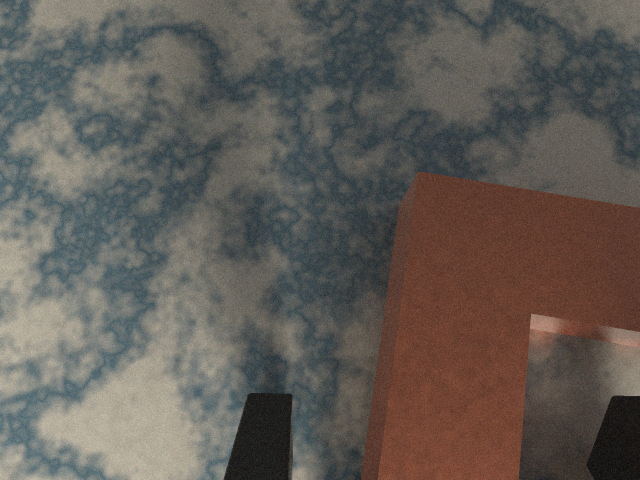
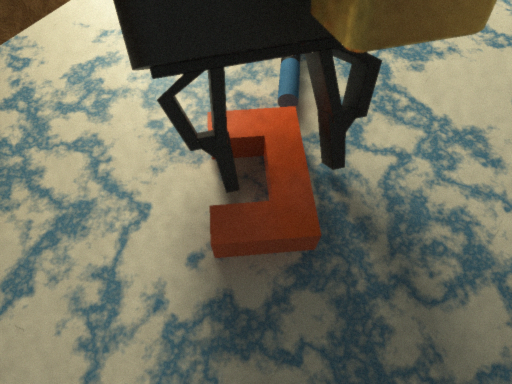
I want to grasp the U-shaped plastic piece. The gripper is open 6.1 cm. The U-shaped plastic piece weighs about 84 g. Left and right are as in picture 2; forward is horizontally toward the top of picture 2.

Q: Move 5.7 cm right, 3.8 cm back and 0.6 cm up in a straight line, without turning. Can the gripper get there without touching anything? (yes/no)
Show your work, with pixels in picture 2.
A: Path of the gripper's tip: [283, 175] to [384, 224]
Height above the table: 1.0 cm to 1.7 cm
After 1.8 cm, a finger hits the U-shaped plastic piece at [251, 205].
Answer: no
